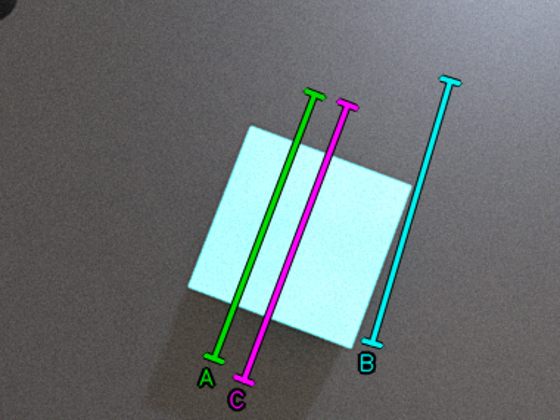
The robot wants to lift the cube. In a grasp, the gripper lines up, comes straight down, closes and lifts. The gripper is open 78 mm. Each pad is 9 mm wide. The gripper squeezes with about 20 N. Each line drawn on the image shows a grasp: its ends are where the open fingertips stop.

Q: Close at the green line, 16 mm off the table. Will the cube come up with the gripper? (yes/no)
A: yes
